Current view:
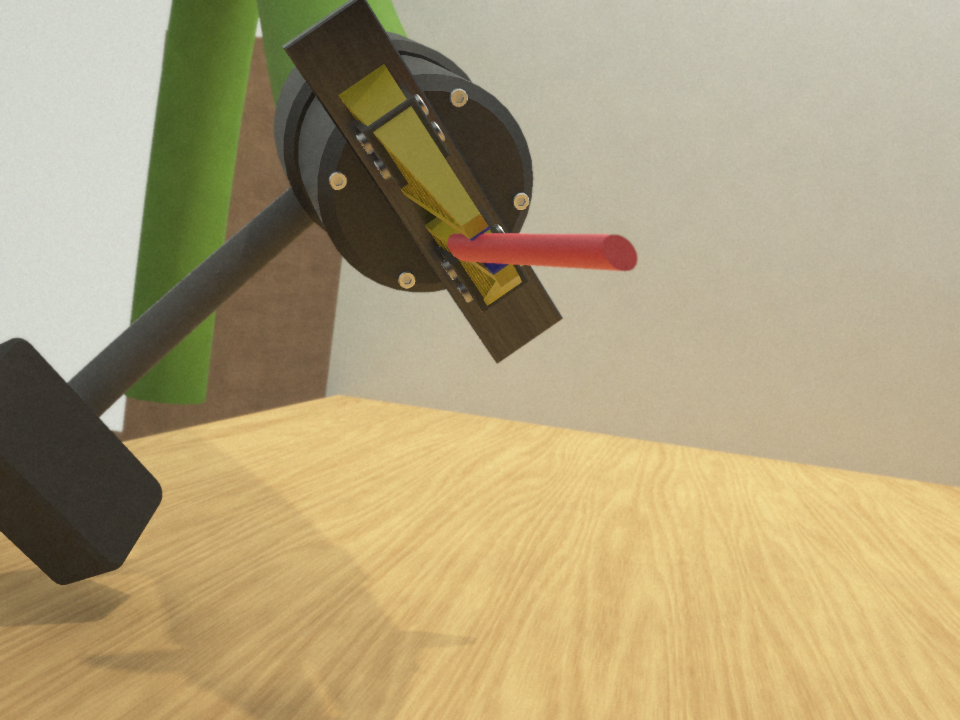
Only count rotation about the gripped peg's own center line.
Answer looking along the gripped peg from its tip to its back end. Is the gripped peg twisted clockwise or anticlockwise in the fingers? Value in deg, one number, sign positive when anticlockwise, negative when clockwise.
18
